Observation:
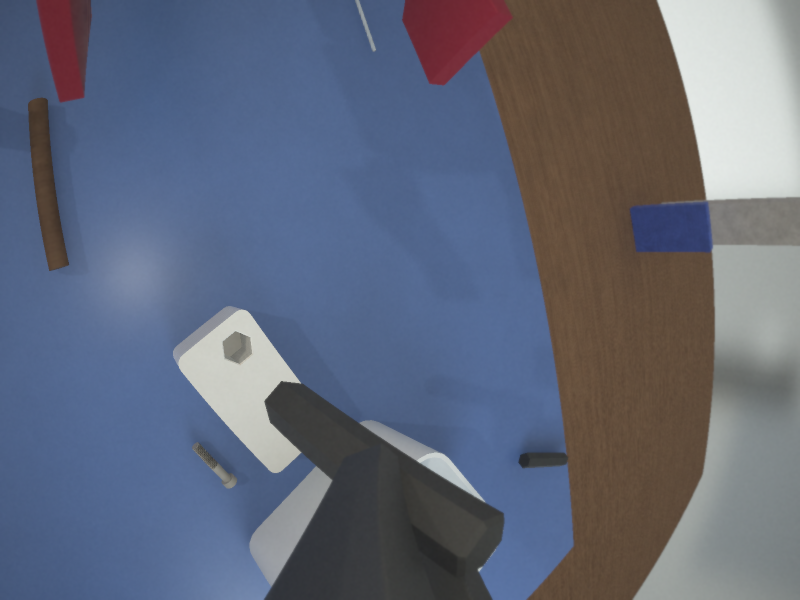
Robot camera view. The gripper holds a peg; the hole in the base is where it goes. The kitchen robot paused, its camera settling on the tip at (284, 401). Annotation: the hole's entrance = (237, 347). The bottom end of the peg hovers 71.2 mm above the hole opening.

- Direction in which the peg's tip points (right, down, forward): [-0.68, -0.22, 0.70]
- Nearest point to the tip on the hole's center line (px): (301, 387)
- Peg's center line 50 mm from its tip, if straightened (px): (386, 471)
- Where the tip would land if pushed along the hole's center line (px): (226, 356)

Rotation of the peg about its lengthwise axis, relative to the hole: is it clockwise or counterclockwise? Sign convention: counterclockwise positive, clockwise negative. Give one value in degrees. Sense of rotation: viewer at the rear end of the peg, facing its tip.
+9

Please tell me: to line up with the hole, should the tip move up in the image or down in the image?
Up

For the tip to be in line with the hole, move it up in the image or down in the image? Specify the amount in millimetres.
Up, 3.5 mm

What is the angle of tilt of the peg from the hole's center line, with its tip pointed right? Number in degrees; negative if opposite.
-7

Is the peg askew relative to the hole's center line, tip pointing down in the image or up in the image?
Up

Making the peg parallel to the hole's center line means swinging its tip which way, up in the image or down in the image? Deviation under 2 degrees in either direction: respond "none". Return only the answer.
Down
